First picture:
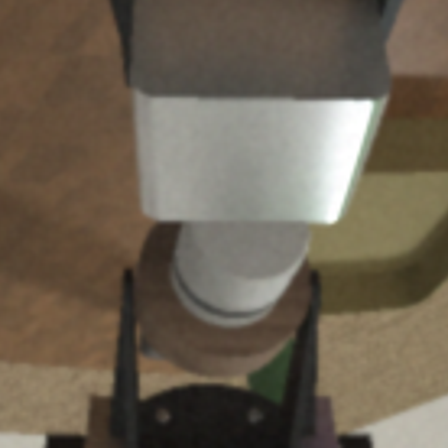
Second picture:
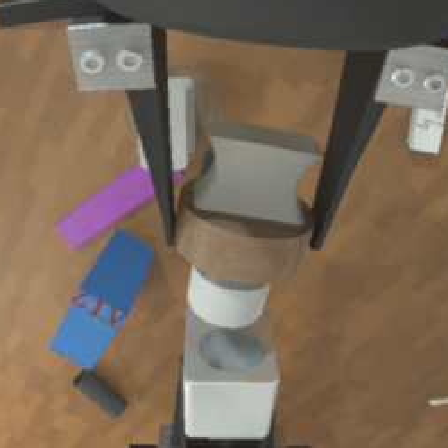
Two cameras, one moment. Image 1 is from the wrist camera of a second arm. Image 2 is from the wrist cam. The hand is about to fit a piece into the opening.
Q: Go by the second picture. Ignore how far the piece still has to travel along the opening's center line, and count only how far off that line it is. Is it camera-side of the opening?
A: Yes.
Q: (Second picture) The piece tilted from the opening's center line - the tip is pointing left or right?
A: left
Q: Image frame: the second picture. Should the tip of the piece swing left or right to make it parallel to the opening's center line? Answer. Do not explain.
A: right
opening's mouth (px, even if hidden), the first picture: (236, 132)
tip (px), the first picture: (250, 224)
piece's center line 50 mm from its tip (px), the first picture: (211, 306)
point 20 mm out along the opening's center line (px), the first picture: (231, 182)
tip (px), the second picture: (224, 303)
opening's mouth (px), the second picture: (232, 347)
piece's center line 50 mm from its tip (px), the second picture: (251, 188)
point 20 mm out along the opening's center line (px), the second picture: (235, 313)
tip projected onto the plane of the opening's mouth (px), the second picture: (221, 356)
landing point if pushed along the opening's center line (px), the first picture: (261, 154)
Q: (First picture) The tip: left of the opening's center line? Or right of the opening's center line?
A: right
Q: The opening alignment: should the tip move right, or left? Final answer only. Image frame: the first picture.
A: left
